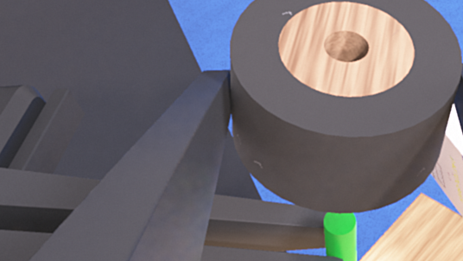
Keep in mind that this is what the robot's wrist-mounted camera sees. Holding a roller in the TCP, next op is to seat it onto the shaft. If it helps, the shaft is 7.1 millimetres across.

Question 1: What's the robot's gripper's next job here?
Swing the roller's back end 6° left, pivoting on its leading end. Shift the roller 1.3 mm closer to the camera. Then guide it straight on.
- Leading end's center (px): [337, 126]
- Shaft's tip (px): [339, 221]
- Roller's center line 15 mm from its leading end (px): [343, 72]
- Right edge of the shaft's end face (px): [356, 220]
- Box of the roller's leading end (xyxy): [233, 53, 441, 215]
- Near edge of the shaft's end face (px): [340, 235]
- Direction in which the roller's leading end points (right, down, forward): [-0.06, 0.74, 0.67]
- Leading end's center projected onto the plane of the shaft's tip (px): [340, 215]
